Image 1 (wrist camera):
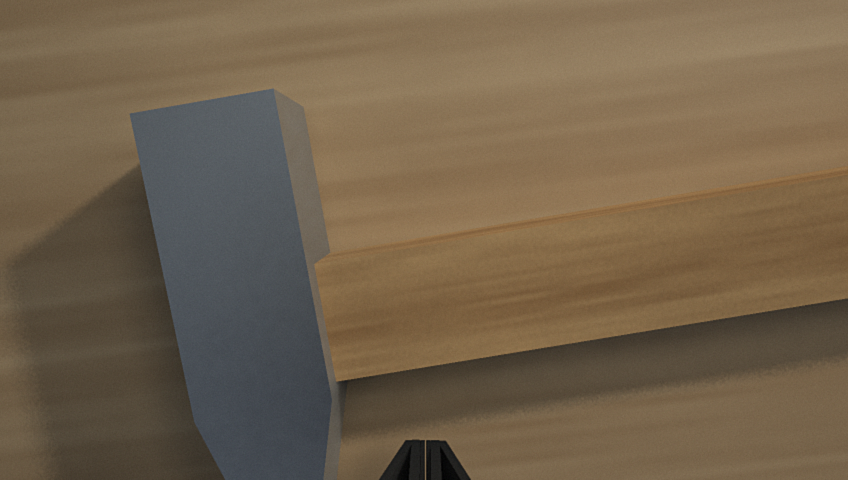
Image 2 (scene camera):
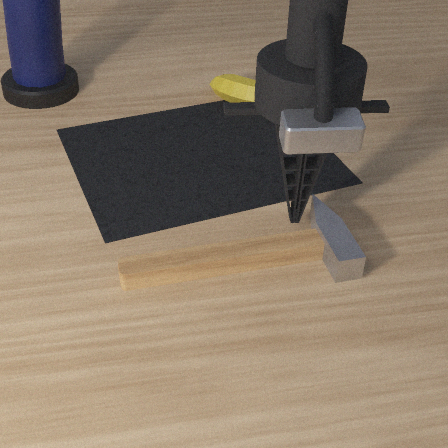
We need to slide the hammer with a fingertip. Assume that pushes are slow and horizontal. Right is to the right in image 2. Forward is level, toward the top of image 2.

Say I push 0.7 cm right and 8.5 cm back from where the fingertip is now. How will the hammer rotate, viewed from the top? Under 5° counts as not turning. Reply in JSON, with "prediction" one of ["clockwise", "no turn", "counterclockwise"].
{"prediction": "counterclockwise"}
